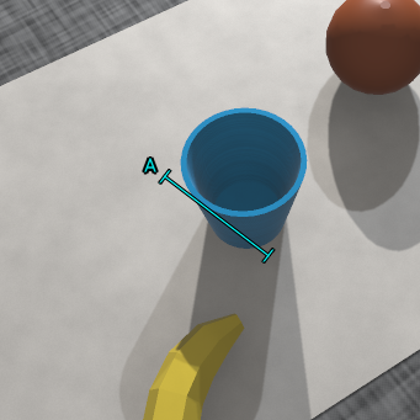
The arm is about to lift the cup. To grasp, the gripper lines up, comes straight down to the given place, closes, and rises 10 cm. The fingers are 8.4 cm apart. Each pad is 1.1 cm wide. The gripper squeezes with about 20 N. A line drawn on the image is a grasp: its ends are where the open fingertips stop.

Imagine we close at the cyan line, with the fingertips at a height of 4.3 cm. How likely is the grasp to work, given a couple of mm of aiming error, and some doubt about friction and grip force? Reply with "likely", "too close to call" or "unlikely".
unlikely
